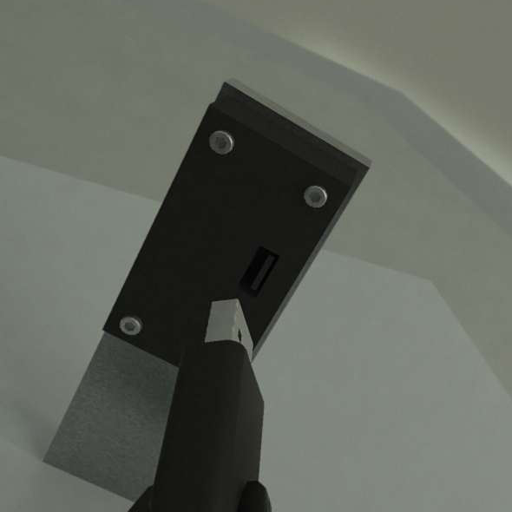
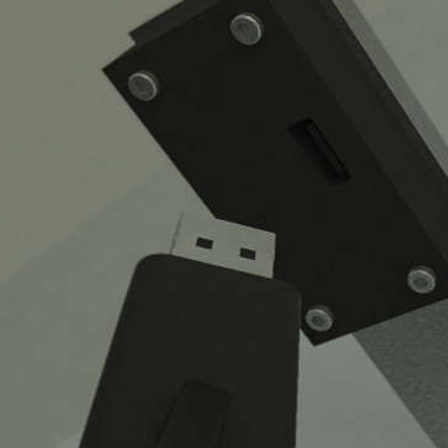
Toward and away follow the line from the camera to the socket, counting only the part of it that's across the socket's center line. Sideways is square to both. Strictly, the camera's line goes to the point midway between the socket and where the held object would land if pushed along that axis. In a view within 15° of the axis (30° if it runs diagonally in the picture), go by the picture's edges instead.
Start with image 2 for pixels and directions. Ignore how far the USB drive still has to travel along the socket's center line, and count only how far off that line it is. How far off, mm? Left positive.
4.3 mm

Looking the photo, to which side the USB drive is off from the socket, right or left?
Left

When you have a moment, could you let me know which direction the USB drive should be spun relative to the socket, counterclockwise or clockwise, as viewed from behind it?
Clockwise

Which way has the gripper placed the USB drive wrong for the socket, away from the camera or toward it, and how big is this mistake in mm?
Toward the camera, 3.1 mm.

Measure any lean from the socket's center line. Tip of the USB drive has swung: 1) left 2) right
1
